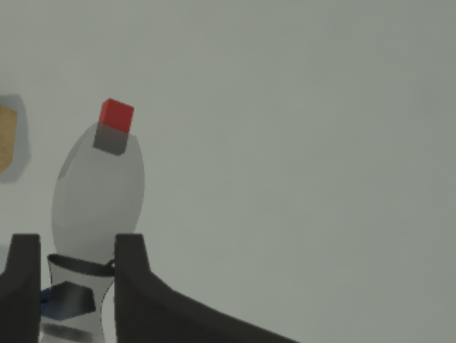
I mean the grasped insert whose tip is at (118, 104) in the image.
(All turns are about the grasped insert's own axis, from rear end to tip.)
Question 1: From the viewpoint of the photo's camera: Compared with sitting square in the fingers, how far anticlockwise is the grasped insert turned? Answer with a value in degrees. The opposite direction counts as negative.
-23

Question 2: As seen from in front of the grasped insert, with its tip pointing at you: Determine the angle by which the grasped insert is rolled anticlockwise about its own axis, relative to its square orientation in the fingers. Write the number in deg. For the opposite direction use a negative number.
23
